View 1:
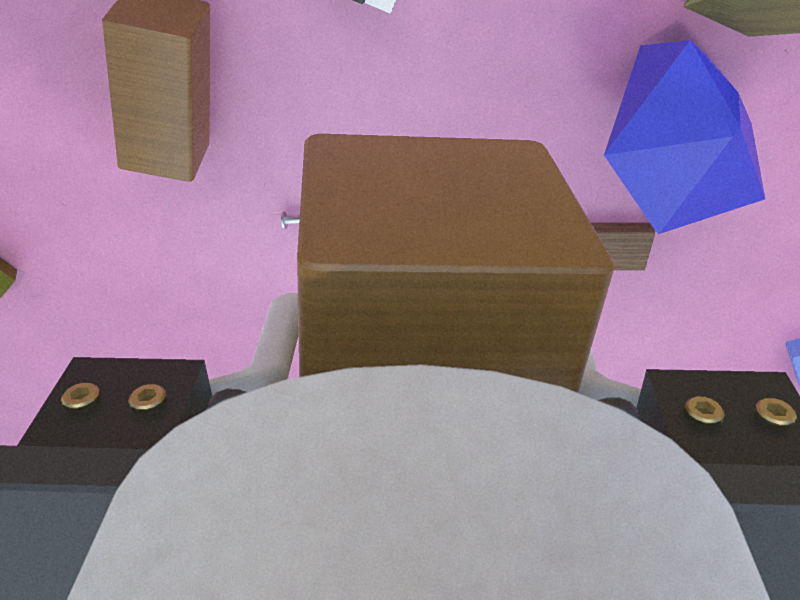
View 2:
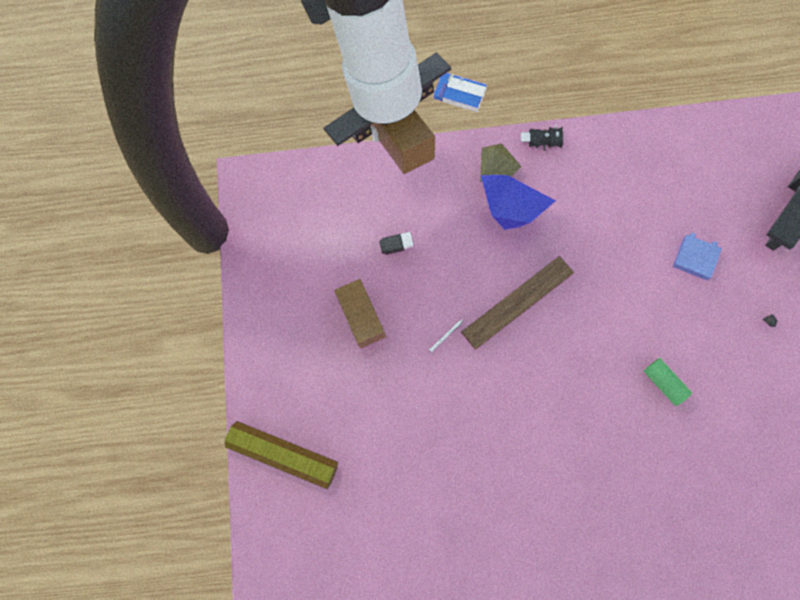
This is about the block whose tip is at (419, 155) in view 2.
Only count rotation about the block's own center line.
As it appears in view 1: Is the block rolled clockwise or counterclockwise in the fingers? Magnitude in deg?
counterclockwise, 7 degrees

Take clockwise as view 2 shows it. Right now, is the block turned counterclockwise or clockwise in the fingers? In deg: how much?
clockwise, 7 degrees
